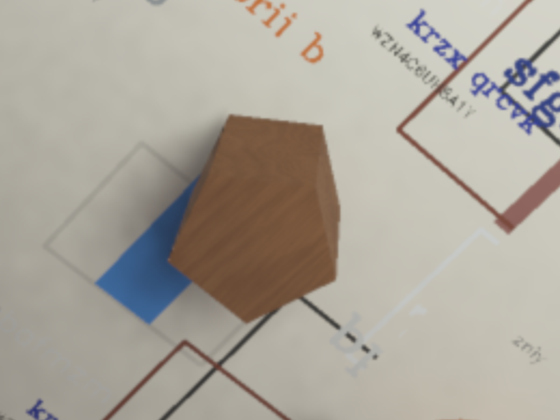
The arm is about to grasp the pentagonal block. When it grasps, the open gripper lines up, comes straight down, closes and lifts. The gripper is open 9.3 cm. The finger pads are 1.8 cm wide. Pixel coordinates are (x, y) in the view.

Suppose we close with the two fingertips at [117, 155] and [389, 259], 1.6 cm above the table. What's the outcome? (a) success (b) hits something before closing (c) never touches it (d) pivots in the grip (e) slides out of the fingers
a
